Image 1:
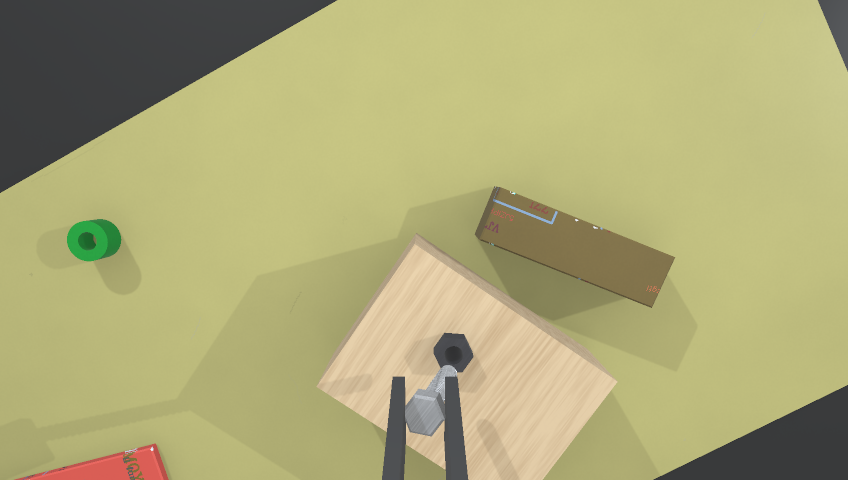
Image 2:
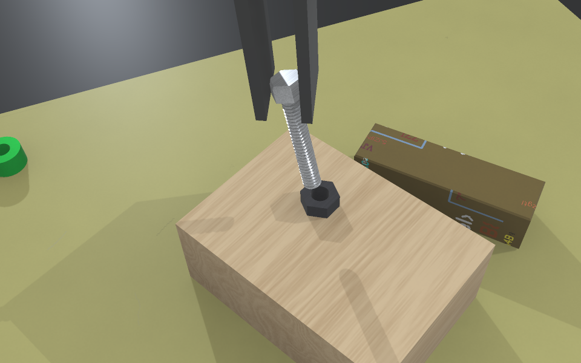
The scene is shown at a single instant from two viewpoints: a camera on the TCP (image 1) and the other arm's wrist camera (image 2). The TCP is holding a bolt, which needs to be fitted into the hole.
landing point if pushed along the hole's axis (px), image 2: x=312, y=200
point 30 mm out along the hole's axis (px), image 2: x=320, y=130
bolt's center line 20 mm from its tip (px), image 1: x=437, y=391
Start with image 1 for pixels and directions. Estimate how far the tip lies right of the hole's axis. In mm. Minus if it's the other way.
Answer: -2.6
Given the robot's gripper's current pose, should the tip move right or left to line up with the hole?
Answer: right
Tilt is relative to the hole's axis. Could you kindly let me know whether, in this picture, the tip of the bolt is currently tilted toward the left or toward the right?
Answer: The tip is tilted toward the right.
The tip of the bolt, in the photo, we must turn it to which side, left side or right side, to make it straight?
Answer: left
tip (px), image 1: x=448, y=373
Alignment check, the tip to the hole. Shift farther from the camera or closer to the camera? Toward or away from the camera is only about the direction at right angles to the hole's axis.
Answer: closer
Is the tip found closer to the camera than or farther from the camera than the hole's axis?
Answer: farther
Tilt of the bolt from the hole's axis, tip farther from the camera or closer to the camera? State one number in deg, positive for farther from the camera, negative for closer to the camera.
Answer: +9
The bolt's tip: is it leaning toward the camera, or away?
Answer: away
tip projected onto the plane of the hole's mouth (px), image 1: x=447, y=363
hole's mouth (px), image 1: x=453, y=355
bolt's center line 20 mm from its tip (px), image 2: x=299, y=134
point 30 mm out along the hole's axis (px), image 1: x=459, y=393
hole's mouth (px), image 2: x=320, y=193
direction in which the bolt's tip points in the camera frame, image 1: [0.20, 0.01, 0.98]
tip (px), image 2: x=312, y=183
